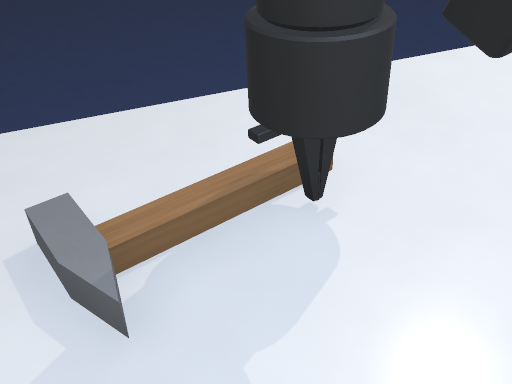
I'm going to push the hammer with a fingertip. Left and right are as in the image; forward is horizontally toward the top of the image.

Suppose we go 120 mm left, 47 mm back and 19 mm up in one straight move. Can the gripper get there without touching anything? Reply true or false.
false
